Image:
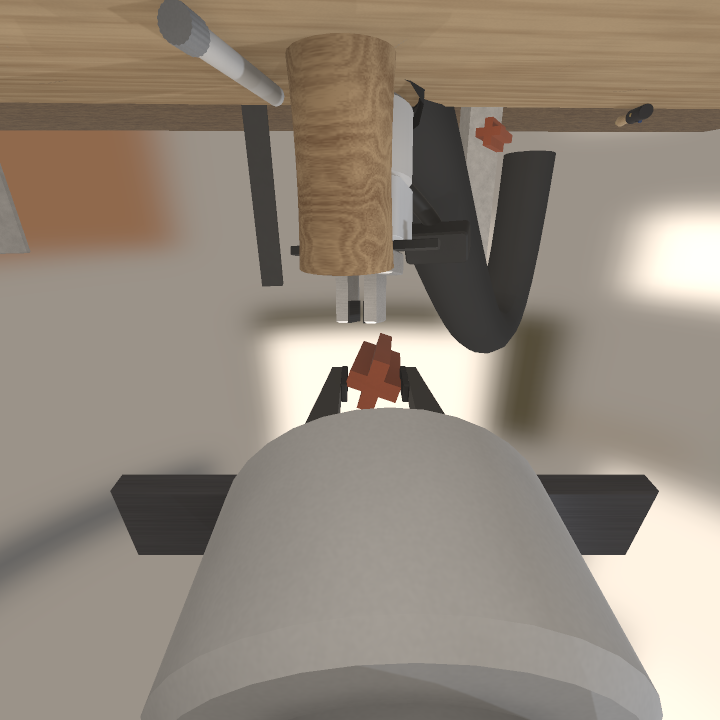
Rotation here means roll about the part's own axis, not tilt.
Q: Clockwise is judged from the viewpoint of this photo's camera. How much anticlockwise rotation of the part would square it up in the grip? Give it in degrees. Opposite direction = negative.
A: +18

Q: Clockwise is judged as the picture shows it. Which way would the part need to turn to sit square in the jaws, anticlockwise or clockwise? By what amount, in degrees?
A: Anticlockwise, 18°

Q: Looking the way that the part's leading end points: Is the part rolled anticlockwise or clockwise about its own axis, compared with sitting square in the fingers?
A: Clockwise
